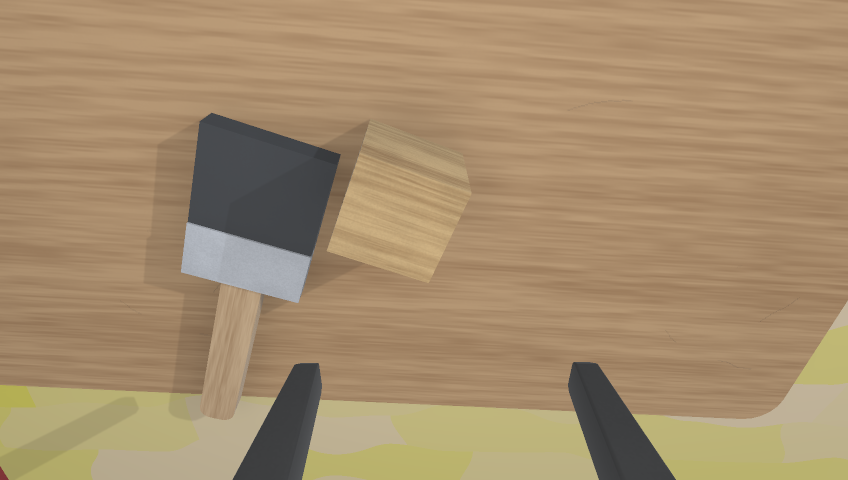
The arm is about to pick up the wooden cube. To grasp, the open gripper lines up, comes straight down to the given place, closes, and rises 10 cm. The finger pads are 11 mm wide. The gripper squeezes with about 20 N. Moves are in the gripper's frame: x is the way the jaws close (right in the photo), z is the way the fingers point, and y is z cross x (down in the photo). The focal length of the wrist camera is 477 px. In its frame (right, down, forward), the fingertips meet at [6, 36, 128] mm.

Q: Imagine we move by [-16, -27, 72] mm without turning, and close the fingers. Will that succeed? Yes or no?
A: Yes

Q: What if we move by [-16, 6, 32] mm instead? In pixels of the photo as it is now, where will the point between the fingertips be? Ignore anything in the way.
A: [392, 316]

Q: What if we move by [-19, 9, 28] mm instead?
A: [382, 331]
